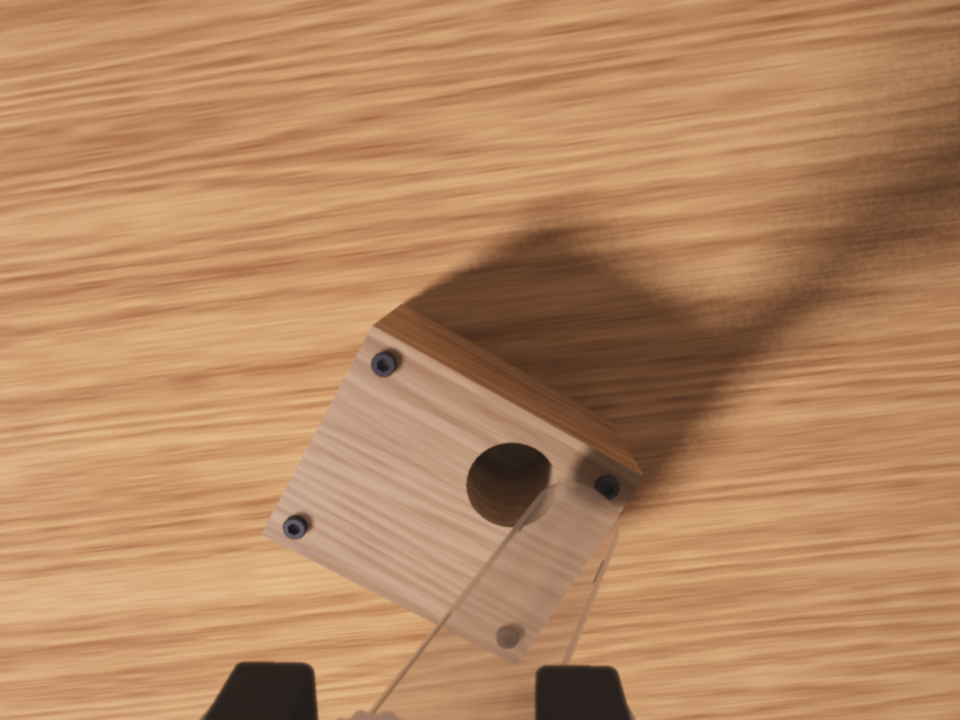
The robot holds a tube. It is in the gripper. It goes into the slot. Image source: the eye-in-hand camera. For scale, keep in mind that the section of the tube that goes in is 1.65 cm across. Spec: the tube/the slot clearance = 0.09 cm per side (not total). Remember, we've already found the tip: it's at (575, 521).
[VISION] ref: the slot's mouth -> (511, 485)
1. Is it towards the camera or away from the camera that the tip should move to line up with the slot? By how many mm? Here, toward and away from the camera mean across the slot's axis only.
towards, 5 mm
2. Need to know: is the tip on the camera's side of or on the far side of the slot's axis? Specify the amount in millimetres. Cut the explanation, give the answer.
far side, 5 mm
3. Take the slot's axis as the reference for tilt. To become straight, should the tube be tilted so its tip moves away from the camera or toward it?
It should be tilted so its tip moves toward the camera.
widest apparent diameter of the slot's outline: 91 px
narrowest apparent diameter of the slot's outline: 84 px
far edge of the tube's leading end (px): (580, 559)
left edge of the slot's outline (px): (466, 492)
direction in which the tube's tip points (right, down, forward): [0.39, -0.17, 0.90]
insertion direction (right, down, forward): [0.03, -0.21, 0.98]
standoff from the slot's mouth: 9 mm
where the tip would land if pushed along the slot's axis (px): (569, 499)
